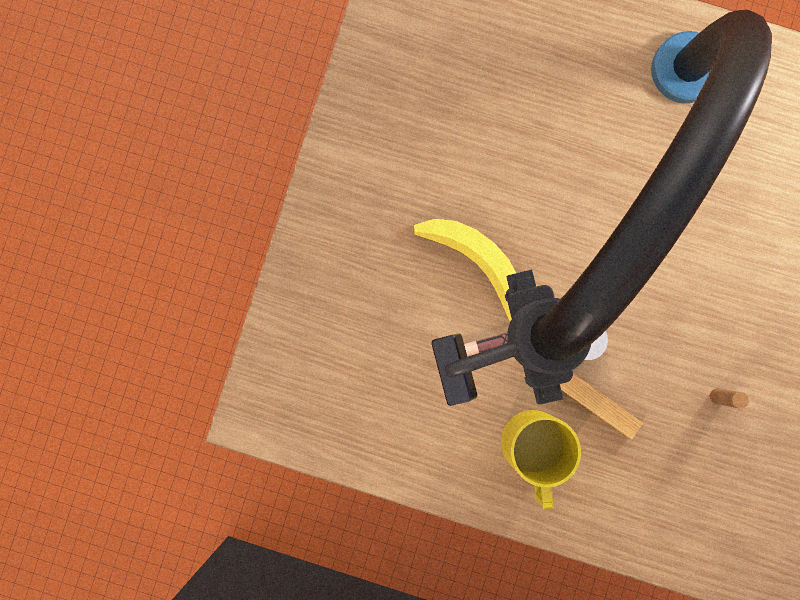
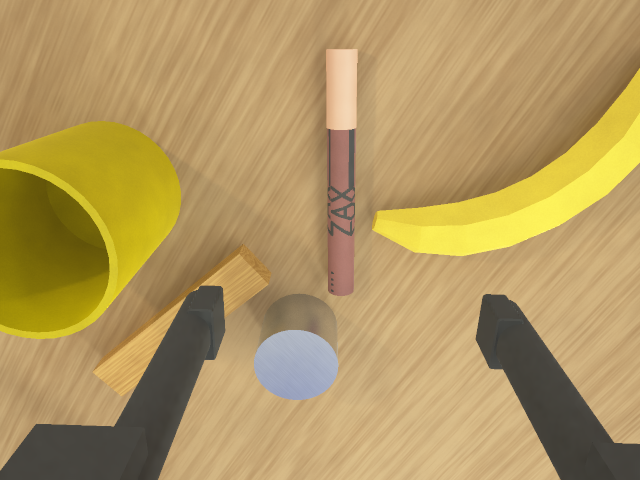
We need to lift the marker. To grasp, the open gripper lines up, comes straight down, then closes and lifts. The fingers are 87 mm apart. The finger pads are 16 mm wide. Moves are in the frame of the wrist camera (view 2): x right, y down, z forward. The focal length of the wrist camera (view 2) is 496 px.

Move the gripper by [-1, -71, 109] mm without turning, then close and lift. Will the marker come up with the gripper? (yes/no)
yes
